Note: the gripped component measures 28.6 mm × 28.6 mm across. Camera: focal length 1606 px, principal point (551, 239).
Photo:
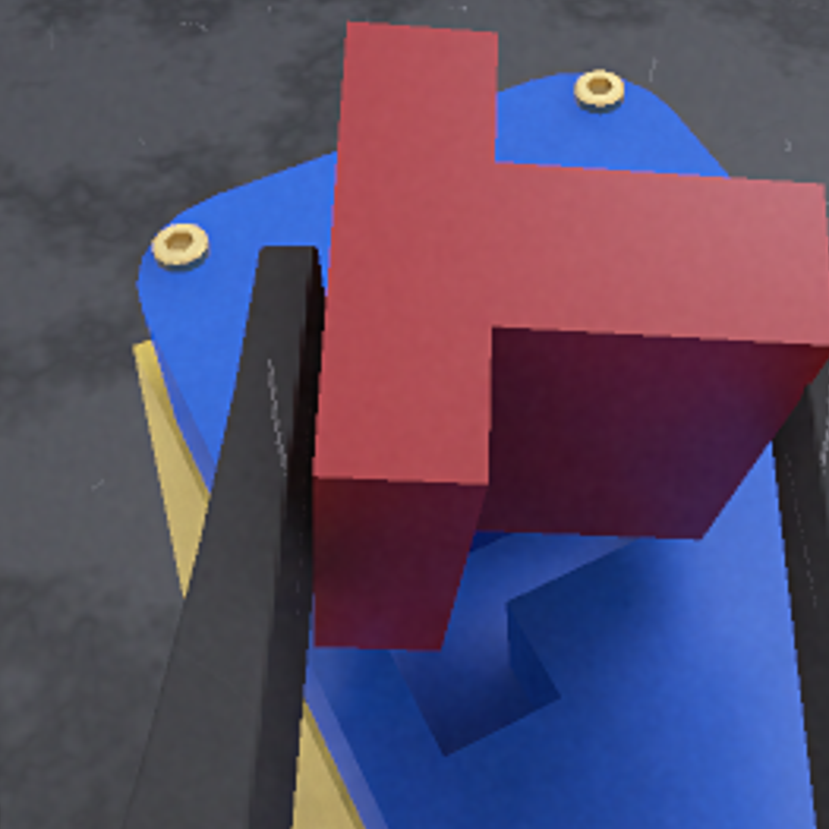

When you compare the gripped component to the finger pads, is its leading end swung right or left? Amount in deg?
left, 6°
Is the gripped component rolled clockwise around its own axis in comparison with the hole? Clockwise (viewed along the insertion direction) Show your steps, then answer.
Across its leading end, its midline runs from (327, 457) to (698, 474)
Matched to the hole, that would run from (343, 542) to (675, 394)
So it's rolled about 27° clockwise
Final answer: yes
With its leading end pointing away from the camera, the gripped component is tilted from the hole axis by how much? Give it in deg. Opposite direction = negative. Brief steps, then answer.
Leading end at (515, 466)
30 mm back along its center line: (569, 296)
If it were straight, that would be at (504, 194)
The difference has a component of 91.6 px closer to the camera
At about 12.04 px/mm, that's 91.6 / 12.04 = 7.6 mm
Its rear end leans asin(7.6 / 30) = 15° that way, so its leading end points farther from the camera
Final answer: 15
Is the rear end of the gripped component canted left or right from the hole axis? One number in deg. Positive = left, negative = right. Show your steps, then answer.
Leading end at (515, 466)
30 mm back along its center line: (569, 296)
If it were straight, that would be at (504, 194)
The difference has a component of 60.5 px right
At about 16.24 px/mm, that's 60.5 / 16.24 = 3.7 mm
Its rear end leans asin(3.7 / 30) = 7° that way, so its leading end points left
Final answer: -7
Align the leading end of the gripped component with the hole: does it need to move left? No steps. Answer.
no
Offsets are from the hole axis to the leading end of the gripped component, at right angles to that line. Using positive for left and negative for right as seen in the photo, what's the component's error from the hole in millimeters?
+0.9 mm
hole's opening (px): (529, 521)
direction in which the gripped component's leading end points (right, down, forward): [-0.13, 0.46, 0.88]
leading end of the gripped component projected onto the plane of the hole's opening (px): (517, 523)
